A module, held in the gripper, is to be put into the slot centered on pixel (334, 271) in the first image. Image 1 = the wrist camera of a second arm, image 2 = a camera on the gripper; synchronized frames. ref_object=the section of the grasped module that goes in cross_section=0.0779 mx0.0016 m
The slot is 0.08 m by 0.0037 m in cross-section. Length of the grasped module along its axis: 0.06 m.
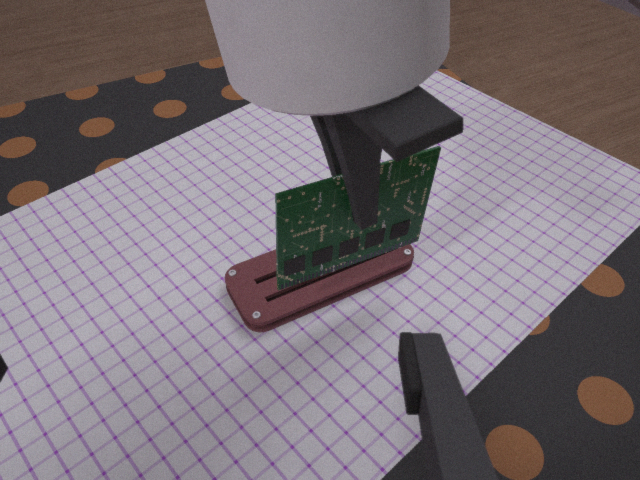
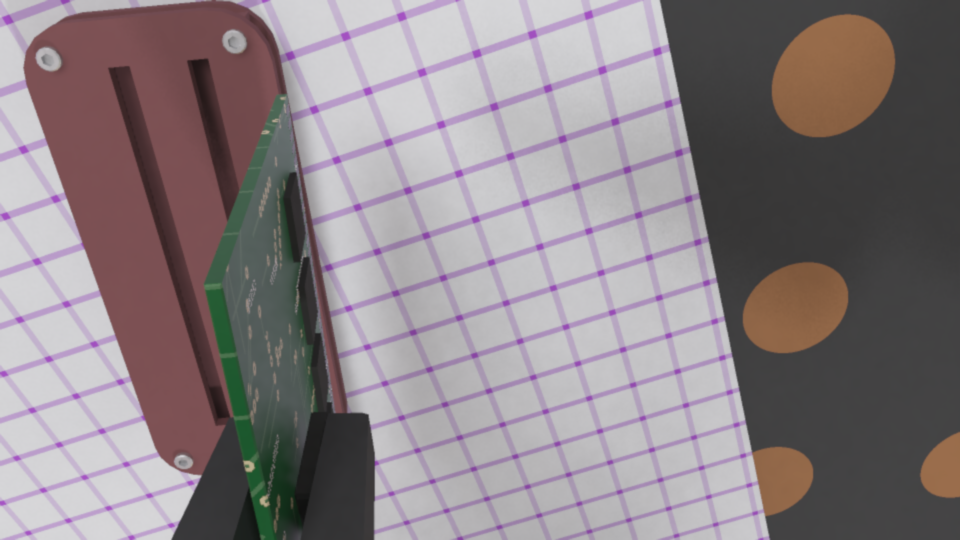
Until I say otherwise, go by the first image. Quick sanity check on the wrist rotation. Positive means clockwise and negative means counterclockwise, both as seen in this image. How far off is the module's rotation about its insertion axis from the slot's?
2°
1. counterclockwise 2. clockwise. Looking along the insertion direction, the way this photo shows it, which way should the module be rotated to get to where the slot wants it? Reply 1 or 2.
1
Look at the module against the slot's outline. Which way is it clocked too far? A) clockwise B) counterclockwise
A
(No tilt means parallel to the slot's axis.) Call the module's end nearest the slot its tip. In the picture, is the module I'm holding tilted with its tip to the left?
Yes
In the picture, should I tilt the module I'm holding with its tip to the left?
No
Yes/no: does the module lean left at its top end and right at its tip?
no
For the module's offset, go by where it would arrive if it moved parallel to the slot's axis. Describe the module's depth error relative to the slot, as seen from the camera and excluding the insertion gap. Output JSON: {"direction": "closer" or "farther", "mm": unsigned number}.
{"direction": "closer", "mm": 13}
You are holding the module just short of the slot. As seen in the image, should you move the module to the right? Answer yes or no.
No
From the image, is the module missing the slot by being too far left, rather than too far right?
No
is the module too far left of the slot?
no
